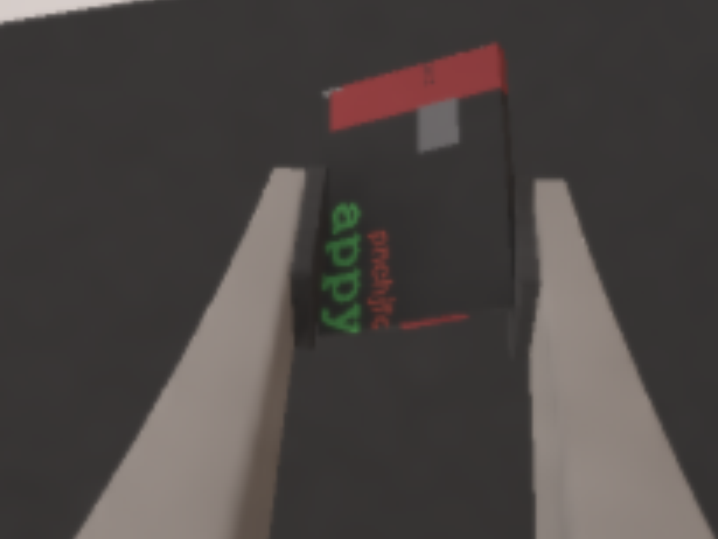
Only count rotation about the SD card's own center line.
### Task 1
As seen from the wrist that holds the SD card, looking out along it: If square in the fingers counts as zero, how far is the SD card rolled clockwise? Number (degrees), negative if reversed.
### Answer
-28
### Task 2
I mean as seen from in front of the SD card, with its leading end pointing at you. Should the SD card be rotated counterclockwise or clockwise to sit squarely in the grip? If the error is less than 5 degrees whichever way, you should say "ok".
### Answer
Counterclockwise
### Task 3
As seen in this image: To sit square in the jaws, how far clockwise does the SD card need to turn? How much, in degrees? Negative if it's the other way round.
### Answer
28
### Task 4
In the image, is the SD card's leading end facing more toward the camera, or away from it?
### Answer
Away
